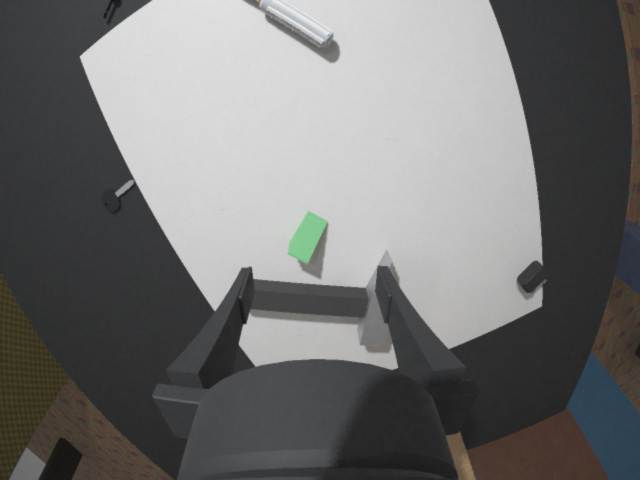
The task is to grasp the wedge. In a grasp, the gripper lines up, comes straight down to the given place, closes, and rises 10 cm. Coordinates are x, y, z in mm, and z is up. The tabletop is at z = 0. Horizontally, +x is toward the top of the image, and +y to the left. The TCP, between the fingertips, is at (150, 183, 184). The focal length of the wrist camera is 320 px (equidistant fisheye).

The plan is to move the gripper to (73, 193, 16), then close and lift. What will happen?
It slips out as the fingers close.

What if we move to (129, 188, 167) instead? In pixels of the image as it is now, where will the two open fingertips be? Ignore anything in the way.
(253, 294) and (359, 293)

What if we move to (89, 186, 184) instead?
(259, 362) and (361, 361)
